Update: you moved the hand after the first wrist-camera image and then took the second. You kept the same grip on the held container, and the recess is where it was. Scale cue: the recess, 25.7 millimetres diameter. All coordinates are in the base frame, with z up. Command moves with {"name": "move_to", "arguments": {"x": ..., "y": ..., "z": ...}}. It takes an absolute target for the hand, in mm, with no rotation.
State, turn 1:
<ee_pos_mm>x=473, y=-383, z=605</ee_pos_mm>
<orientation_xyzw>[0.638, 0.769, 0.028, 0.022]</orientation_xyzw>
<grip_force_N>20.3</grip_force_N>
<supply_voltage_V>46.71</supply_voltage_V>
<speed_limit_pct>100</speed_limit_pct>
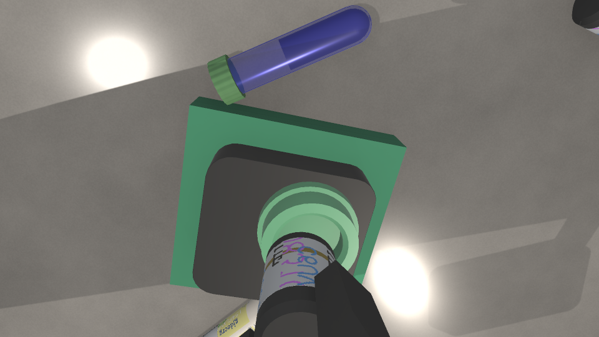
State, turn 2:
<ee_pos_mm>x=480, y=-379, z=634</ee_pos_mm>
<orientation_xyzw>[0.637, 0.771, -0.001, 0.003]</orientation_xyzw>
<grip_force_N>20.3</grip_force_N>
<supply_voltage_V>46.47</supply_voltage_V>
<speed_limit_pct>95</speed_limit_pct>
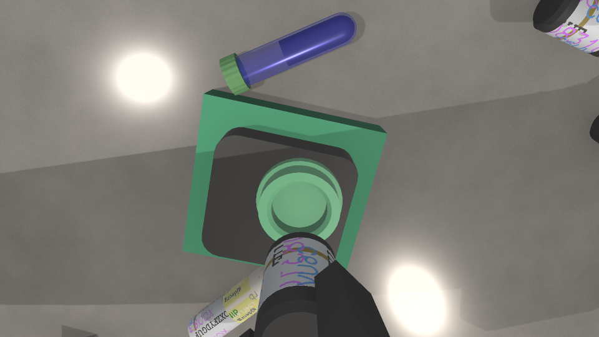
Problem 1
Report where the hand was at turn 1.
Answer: x=473, y=-383, z=605
